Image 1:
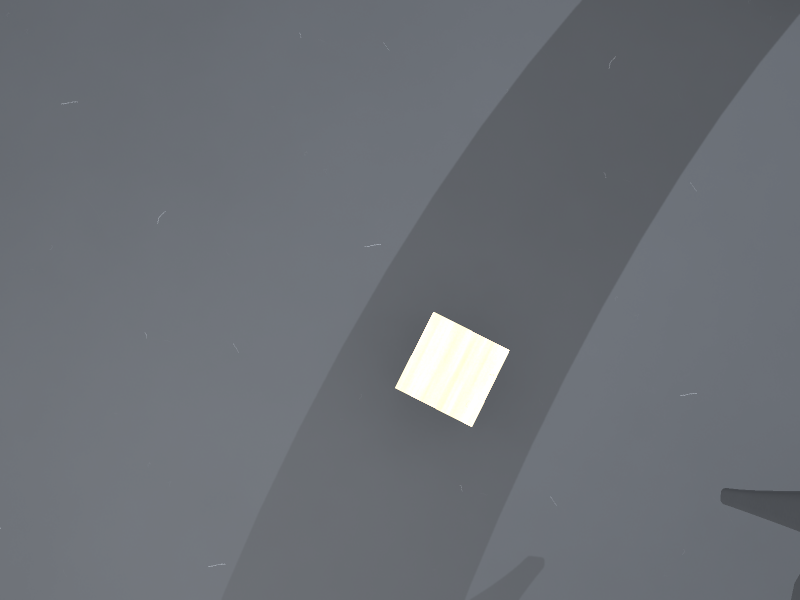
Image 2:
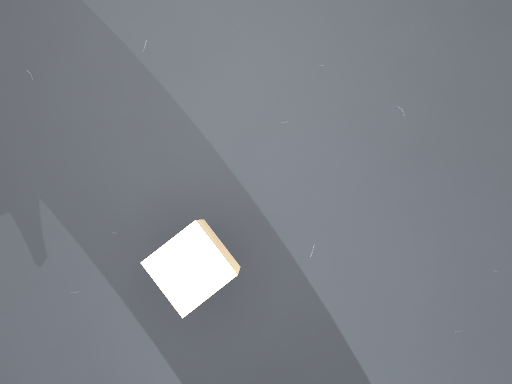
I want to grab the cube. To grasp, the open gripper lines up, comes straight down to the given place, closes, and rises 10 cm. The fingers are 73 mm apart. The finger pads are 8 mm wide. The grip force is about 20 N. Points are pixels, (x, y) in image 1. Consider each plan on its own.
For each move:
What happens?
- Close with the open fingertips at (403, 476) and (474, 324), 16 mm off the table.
It's held firmly, and lifts cleanly.
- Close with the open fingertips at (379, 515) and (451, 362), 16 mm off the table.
A finger hits the cube on the way in.
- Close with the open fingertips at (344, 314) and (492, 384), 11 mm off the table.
It's held firmly, and lifts cleanly.
